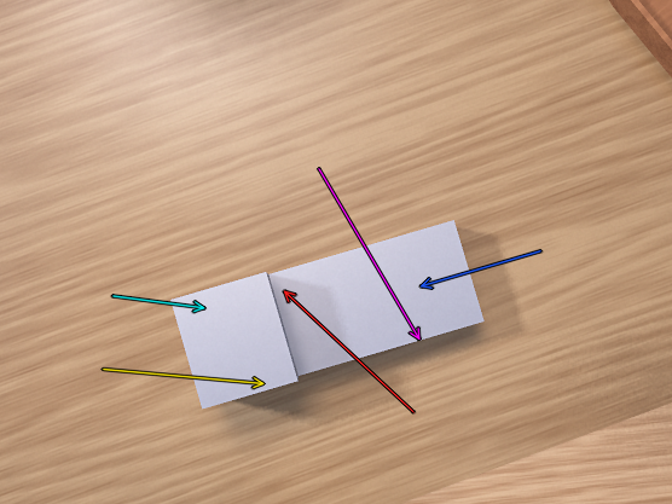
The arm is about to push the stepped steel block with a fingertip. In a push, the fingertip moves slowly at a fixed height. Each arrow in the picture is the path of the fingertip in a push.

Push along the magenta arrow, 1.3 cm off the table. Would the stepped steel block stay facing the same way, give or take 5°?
No
